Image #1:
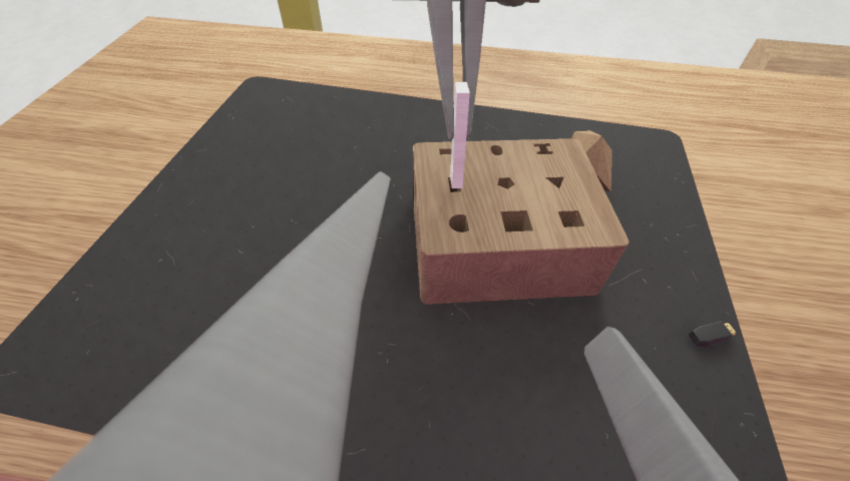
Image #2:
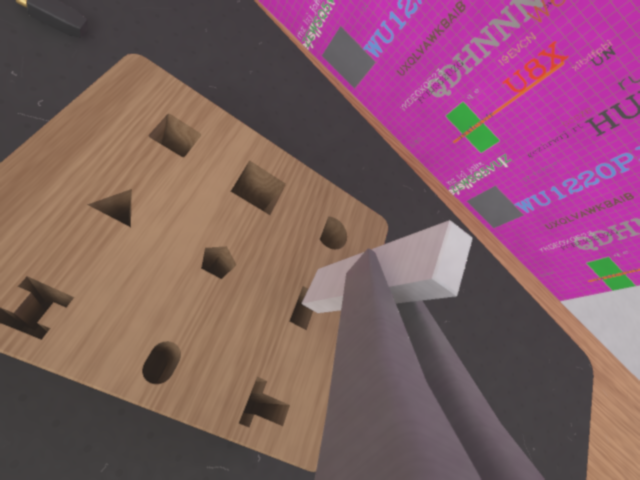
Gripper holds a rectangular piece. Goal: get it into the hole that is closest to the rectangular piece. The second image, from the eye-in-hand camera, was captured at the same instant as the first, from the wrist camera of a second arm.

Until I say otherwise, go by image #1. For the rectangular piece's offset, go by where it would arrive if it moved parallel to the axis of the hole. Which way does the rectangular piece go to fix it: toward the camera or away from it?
Away from the camera, 6.2 mm.
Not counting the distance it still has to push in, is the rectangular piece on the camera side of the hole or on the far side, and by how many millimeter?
On the camera side, 6.2 mm.
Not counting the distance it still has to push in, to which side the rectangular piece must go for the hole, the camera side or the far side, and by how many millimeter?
To the far side, 6.2 mm.
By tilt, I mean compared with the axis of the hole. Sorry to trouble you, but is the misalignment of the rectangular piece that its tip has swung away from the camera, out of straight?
No
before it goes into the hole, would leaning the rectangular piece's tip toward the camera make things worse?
yes
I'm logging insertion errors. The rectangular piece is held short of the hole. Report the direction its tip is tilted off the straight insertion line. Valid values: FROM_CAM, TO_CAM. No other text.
TO_CAM
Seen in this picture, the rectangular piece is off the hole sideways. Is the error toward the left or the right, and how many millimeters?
Toward the right, 1.2 mm
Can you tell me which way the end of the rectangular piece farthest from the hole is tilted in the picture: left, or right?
Left
